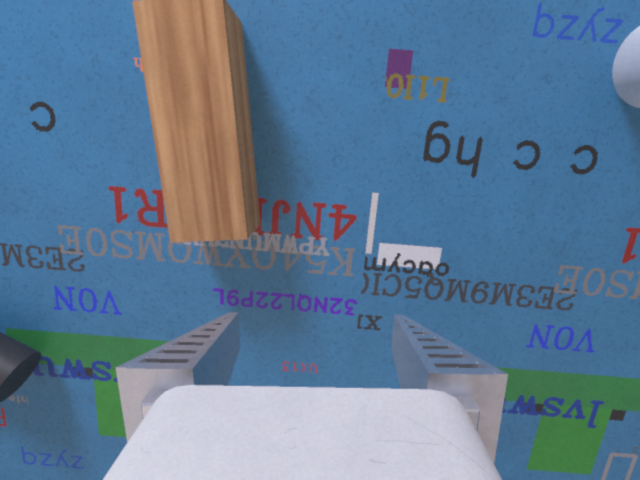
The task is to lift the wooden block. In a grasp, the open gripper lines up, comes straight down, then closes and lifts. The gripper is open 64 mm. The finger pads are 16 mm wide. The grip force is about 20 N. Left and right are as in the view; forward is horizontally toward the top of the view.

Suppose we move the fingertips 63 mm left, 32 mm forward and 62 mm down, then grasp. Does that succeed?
Yes

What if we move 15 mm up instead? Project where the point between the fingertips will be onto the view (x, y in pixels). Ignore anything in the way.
(314, 351)

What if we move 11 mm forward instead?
(315, 307)
